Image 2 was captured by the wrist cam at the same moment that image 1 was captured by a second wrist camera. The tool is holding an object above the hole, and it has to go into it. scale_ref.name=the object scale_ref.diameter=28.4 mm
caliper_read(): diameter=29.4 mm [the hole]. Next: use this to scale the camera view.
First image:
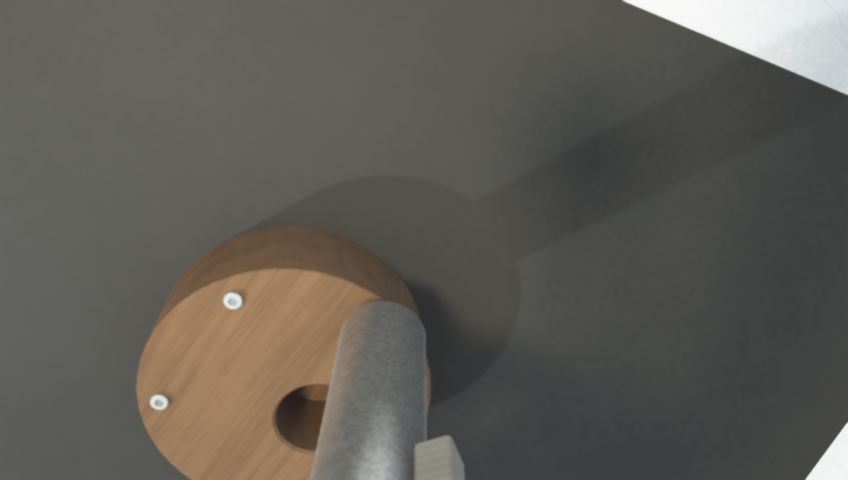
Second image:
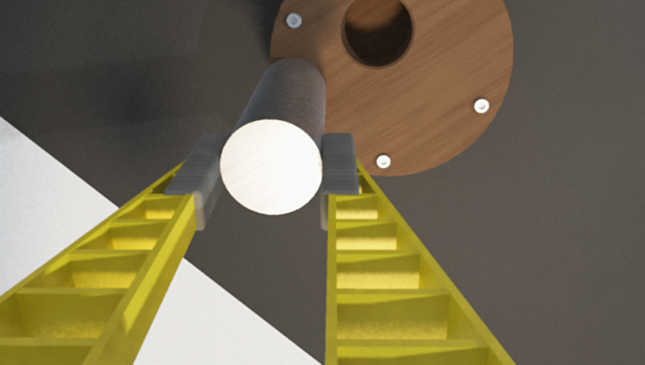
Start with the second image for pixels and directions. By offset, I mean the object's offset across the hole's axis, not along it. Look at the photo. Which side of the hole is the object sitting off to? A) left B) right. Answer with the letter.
A

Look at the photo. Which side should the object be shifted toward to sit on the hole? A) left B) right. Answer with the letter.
B

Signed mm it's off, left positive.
34.3 mm

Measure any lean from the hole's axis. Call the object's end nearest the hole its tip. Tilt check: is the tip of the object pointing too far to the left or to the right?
left

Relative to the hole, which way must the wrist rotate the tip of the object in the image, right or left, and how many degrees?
Right, 5 degrees

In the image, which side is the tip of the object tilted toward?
Left

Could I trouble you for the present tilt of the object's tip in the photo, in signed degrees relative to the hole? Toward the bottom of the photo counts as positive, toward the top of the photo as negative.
-3°

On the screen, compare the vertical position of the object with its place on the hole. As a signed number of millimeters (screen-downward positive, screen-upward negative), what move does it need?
-24.9 mm
